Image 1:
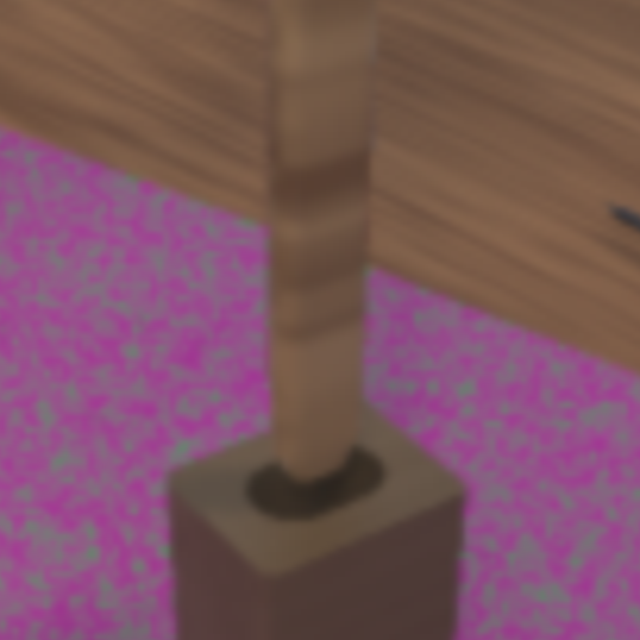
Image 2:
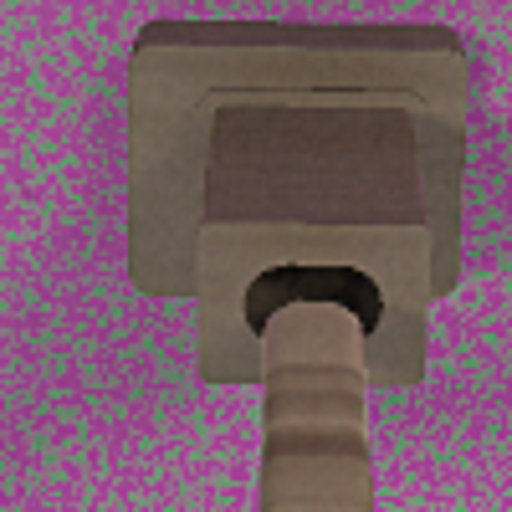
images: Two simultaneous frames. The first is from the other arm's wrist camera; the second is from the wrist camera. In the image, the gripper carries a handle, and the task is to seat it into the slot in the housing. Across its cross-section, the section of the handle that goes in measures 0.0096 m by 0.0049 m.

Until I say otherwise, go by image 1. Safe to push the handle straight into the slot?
Yes. It's lined up and straight, so push it straight in.

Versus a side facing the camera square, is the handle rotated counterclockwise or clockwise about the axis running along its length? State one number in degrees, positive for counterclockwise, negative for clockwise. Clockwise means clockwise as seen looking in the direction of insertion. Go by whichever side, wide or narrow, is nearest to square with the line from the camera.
35
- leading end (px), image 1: (316, 466)
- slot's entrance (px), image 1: (315, 480)
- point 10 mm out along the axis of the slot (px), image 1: (316, 395)
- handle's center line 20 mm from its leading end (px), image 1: (317, 286)
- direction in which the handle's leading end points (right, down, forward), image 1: [-0.06, 0.74, 0.67]
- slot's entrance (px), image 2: (313, 306)
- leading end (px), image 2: (313, 313)
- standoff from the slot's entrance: 1.7 mm
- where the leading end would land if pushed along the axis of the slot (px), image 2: (313, 306)
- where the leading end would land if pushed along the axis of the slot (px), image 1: (315, 480)
